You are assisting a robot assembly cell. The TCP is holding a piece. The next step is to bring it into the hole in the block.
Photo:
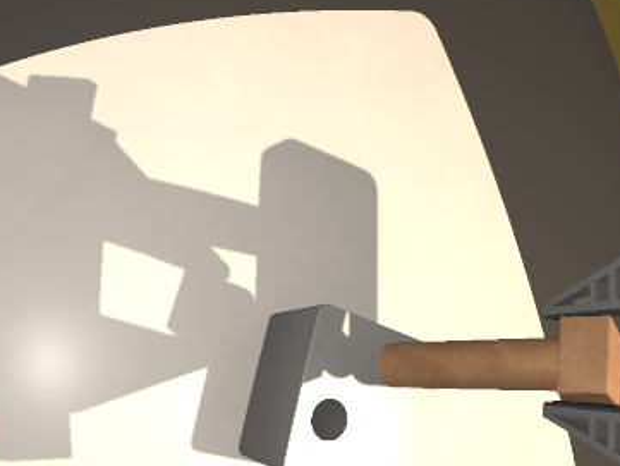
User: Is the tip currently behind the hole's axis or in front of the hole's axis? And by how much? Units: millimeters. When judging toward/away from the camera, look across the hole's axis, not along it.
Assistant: Behind, 11.3 mm

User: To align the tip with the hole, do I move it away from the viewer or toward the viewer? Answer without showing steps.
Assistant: Toward

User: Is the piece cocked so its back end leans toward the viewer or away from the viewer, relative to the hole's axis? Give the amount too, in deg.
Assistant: Away, 16°

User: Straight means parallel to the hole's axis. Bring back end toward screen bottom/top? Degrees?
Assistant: Toward screen bottom, 2°

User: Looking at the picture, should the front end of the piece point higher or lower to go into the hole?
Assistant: higher
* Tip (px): (391, 365)
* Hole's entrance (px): (329, 419)
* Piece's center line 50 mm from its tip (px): (528, 364)
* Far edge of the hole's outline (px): (347, 420)
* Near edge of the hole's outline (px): (310, 418)
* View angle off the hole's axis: 33°
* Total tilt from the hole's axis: 16°
